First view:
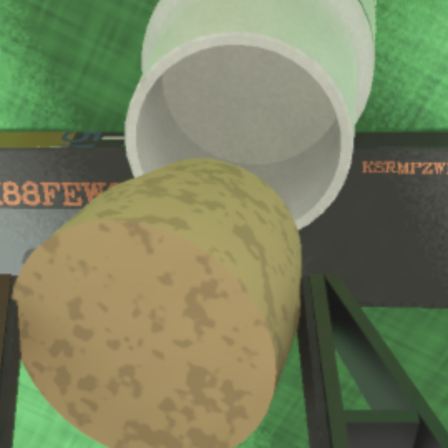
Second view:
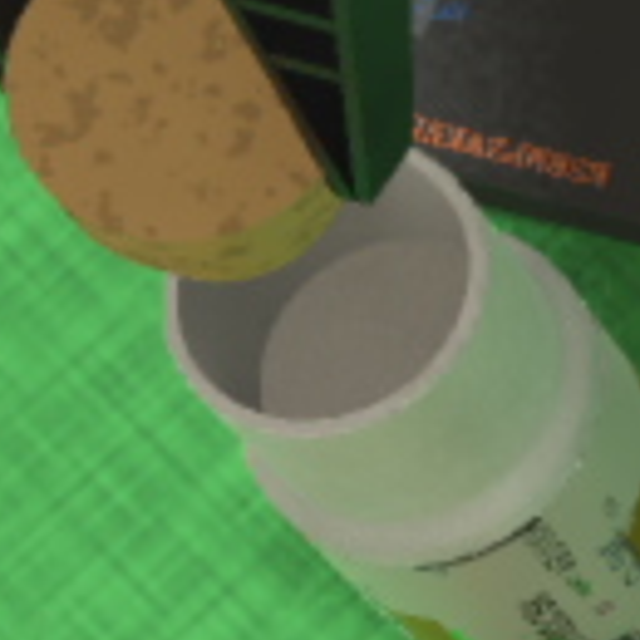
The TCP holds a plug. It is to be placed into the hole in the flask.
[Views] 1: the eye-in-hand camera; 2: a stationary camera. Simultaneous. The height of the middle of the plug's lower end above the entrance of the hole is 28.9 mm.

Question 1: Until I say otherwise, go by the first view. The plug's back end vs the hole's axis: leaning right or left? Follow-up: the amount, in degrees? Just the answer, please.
left, 11.6°

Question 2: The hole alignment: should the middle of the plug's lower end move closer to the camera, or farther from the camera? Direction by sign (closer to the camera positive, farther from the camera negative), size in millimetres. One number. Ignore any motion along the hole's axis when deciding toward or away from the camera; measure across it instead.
0.0
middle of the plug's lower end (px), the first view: (212, 242)
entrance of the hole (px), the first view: (237, 144)
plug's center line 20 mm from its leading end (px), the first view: (153, 326)
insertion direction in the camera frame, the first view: [0.16, -0.55, 0.82]
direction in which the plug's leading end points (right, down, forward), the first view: [0.36, -0.52, 0.77]
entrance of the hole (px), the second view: (323, 281)
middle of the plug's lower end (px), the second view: (222, 168)
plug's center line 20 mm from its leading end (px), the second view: (189, 97)
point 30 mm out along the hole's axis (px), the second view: (218, 164)
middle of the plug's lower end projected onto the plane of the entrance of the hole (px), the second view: (323, 281)
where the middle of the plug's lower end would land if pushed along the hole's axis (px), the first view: (237, 144)
